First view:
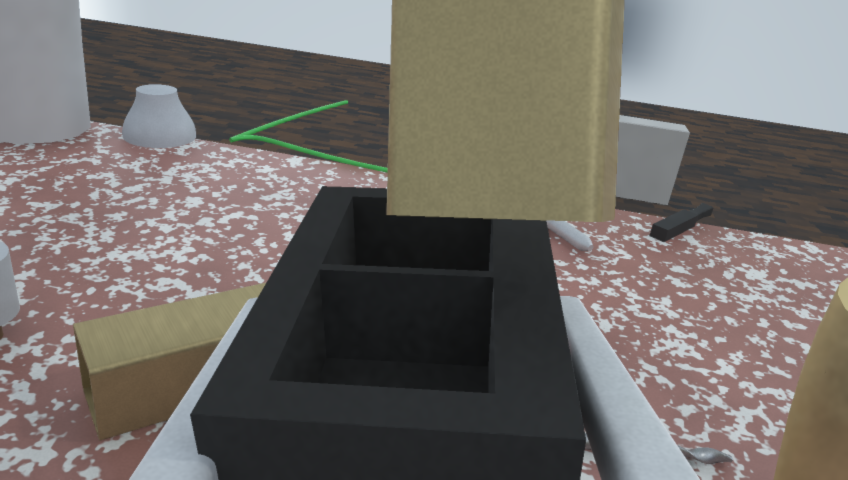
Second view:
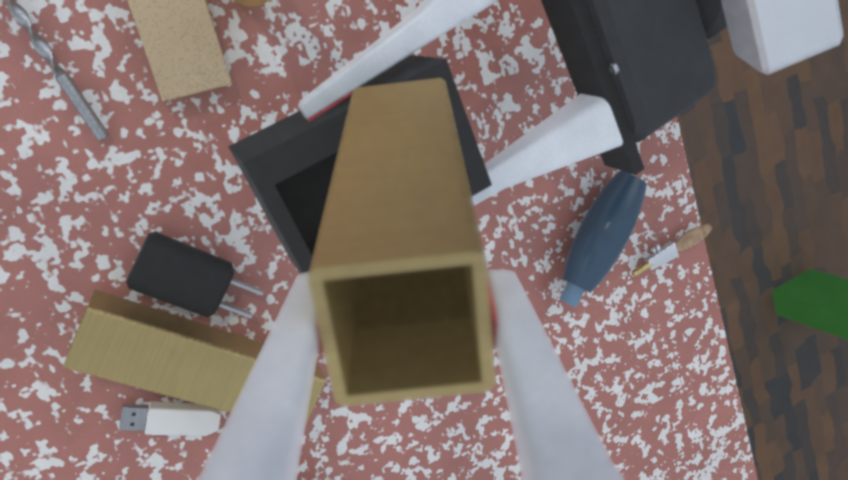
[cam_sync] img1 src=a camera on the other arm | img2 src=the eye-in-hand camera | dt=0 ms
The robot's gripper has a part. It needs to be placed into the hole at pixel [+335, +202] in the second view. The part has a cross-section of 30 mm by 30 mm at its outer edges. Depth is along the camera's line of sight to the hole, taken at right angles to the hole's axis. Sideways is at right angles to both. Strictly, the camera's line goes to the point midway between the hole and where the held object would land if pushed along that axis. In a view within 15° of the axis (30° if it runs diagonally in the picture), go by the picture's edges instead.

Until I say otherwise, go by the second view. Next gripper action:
Tilt the part's tail end 19.9° up in the image and 13.6° away from the camera, pivoting on its tip. Roll it 14.7° counterclockwise, as seen from its tail end. Shift the part 33.2 mm down in the image and 1.5 mm toward the camera. Then push it straight in.

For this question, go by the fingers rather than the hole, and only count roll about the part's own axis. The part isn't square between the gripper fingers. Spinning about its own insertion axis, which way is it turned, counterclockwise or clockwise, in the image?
counterclockwise

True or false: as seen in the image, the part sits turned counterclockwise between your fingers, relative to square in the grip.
True
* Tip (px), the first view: (508, 217)
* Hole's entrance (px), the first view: (415, 229)
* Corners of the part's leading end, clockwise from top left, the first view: (381, 214), (445, 213), (615, 219), (601, 222)
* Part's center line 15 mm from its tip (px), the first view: (512, 119)
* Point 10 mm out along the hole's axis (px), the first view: (414, 184)
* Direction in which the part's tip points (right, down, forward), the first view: [-0.03, 1.00, 0.06]
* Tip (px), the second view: (404, 128)
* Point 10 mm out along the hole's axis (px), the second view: (344, 209)
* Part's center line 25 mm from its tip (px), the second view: (404, 155)
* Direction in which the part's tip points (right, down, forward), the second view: [-0.02, -0.47, 0.88]
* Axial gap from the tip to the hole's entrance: 16.7 mm
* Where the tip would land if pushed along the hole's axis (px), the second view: (385, 121)
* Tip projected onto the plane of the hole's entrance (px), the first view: (502, 308)

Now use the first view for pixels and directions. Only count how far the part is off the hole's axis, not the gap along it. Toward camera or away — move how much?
28.9 mm away from the camera.

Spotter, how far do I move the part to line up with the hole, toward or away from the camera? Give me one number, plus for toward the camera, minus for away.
-28.9 mm
